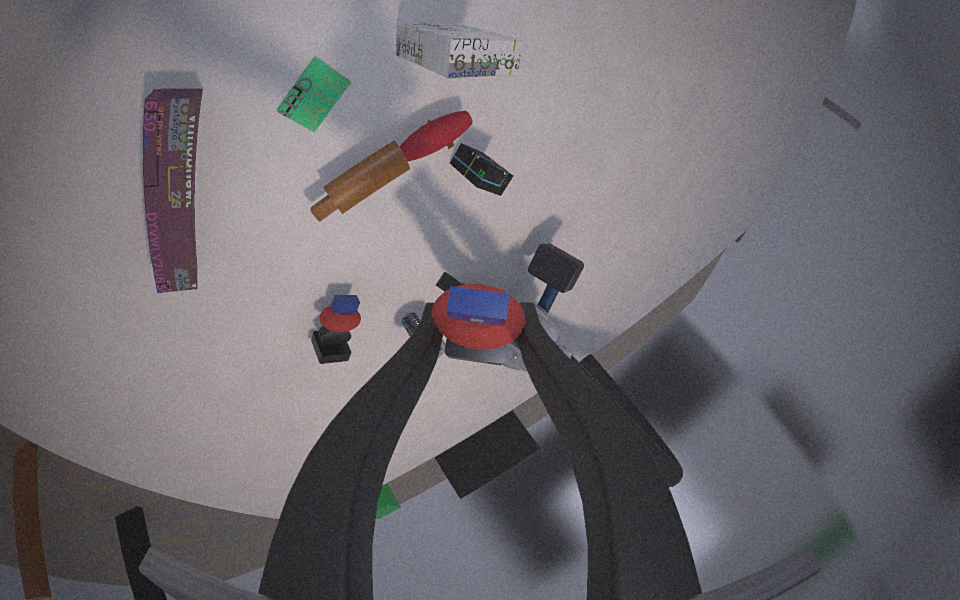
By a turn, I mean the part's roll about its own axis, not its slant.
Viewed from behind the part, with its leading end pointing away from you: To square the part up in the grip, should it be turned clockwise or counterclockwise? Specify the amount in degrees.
counterclockwise, 8°
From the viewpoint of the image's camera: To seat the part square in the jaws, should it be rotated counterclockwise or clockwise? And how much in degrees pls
counterclockwise, 8°
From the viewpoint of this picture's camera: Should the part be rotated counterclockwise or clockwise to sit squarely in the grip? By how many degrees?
counterclockwise, 8°
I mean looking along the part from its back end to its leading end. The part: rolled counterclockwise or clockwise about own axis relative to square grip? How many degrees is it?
clockwise, 8°
